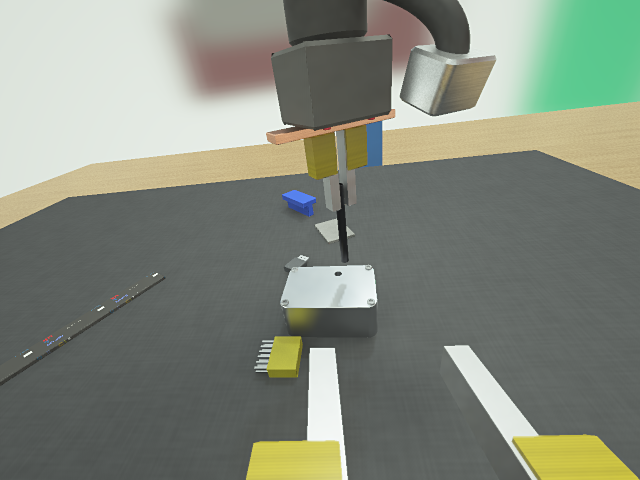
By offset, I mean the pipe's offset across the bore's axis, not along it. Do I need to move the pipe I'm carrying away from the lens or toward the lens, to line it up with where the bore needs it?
I need to move it away from the lens.
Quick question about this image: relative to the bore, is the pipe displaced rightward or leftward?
It's displaced rightward.
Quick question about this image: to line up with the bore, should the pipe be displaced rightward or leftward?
It should be displaced leftward.
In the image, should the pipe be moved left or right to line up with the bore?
Left
